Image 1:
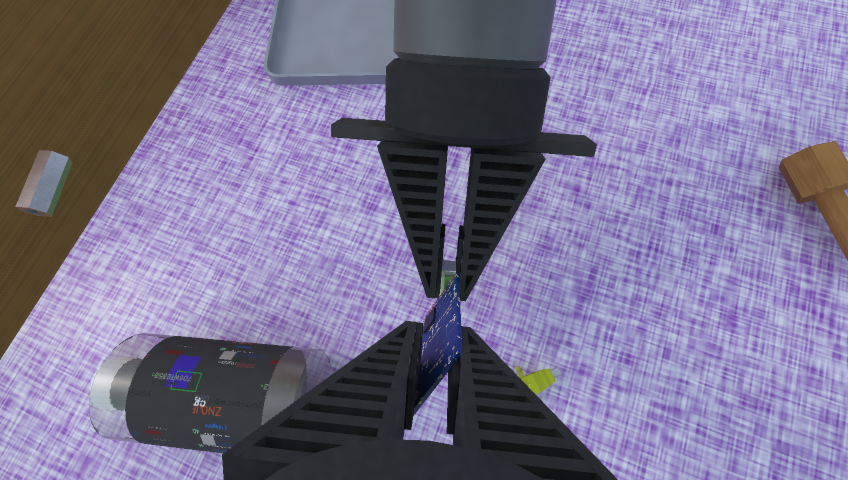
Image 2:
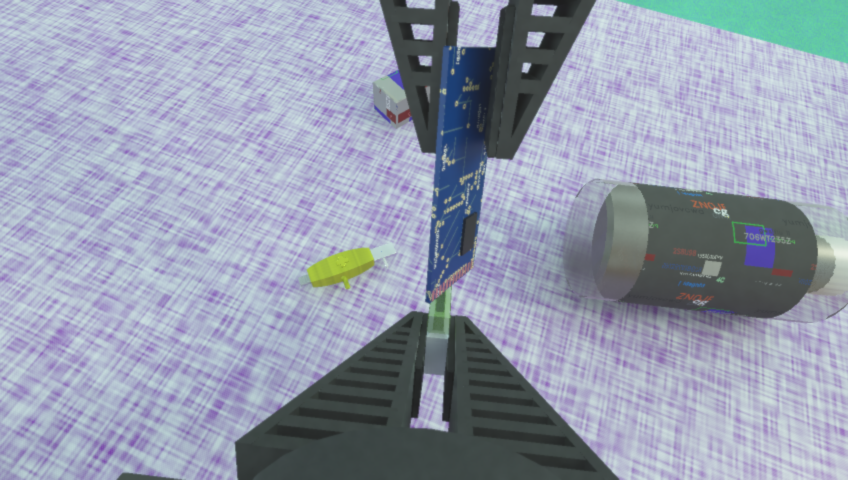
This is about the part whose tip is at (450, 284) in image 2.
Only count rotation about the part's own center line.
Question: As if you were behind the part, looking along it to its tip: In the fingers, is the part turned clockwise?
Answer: Yes

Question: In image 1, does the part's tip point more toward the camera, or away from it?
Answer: Away

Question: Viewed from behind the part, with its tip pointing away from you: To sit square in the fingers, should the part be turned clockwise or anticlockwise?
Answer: Anticlockwise

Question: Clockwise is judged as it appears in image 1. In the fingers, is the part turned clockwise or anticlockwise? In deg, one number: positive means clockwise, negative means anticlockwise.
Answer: 29
